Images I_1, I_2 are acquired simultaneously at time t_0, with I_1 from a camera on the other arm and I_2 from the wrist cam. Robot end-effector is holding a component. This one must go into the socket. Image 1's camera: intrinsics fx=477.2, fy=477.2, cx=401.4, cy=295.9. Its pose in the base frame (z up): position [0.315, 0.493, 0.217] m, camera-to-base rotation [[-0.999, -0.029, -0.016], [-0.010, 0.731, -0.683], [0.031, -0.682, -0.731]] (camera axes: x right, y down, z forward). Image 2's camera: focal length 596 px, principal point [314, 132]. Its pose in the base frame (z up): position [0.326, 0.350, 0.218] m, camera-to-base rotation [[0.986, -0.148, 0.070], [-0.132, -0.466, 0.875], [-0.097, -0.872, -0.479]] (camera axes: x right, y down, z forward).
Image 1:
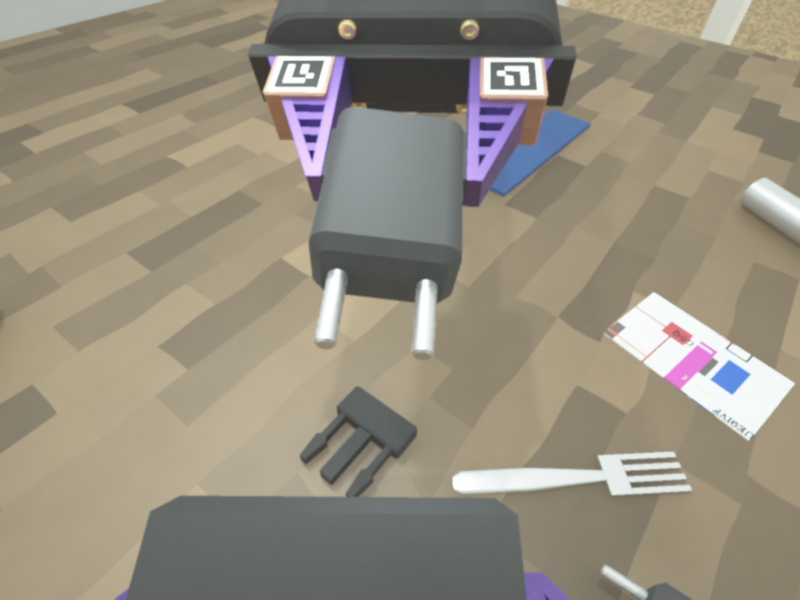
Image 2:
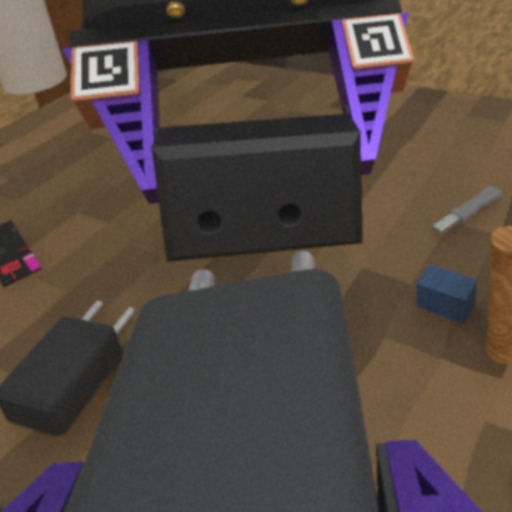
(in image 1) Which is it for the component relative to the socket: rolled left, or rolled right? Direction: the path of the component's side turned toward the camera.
Right

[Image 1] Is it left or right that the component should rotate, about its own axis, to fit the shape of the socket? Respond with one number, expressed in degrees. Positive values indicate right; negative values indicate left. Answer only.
-8

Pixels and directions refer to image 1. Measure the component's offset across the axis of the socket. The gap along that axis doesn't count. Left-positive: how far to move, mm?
-1 mm

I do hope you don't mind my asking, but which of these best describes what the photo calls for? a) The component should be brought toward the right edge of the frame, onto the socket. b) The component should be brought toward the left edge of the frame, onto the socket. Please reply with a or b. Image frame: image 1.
a

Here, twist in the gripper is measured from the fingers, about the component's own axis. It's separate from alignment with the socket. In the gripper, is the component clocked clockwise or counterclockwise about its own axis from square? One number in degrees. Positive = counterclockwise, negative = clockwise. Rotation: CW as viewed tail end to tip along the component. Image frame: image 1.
+8

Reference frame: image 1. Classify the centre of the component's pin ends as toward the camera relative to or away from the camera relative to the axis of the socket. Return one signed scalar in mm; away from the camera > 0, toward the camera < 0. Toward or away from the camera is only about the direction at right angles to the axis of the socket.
-3

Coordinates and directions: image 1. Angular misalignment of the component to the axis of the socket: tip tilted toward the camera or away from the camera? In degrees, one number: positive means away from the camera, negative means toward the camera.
-1

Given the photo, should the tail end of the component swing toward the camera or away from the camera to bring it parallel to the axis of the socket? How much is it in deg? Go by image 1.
Toward, 1°

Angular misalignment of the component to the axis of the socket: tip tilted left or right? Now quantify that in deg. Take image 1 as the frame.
Left, 4°

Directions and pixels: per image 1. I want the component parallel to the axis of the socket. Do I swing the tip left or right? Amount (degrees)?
Right, 4°
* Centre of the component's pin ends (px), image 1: [373, 350]
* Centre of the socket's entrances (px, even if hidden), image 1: [371, 514]
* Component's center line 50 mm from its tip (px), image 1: [395, 173]
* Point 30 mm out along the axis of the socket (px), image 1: [378, 351]
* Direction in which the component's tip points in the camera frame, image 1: [-0.08, 0.83, -0.56]
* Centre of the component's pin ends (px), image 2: [253, 268]
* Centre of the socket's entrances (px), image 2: [249, 218]
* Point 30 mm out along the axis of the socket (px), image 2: [251, 287]
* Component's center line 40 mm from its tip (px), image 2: [239, 441]
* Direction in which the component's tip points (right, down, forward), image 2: [-0.05, -0.33, 0.94]
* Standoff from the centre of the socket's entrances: 29 mm
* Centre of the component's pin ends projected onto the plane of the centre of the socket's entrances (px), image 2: [251, 206]
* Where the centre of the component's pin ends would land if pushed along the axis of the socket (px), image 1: [365, 511]

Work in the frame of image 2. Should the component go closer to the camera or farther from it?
Farther

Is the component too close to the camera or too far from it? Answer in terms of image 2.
Too close
